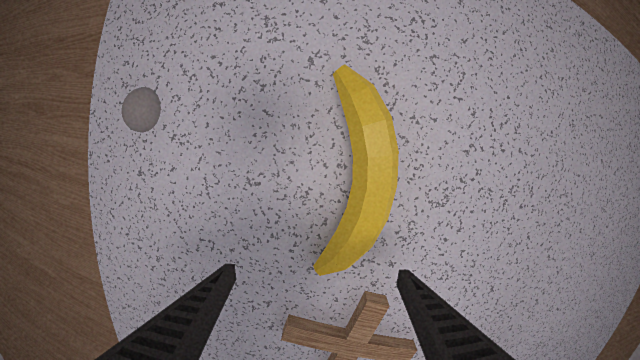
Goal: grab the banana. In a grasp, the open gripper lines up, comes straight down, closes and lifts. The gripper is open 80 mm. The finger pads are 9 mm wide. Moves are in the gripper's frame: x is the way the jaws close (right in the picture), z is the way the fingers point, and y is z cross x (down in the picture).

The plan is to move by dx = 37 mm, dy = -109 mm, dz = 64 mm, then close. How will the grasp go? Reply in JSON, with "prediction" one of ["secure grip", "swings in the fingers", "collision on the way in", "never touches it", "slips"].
{"prediction": "never touches it"}

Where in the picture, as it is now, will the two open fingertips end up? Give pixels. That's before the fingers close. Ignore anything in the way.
(318, 64) and (436, 74)

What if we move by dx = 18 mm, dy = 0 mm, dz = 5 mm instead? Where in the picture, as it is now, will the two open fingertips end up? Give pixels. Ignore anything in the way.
(272, 269) and (426, 270)

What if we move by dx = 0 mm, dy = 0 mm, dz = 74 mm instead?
(263, 219) and (372, 223)

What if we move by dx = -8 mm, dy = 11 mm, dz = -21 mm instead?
(209, 312) and (386, 321)

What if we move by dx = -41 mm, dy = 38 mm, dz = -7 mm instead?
(173, 324) and (311, 342)
